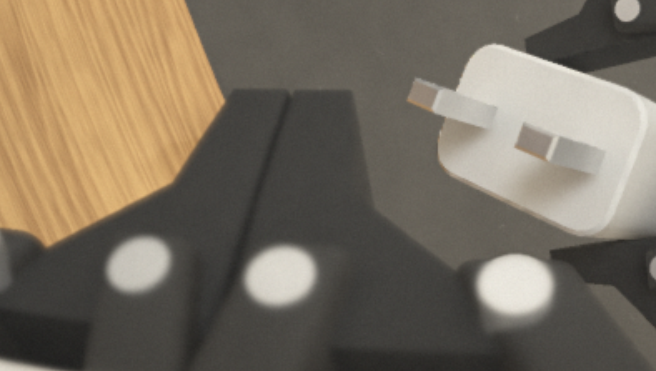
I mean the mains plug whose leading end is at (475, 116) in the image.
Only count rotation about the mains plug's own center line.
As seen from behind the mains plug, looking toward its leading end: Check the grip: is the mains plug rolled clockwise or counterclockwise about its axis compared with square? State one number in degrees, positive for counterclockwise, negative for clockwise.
28
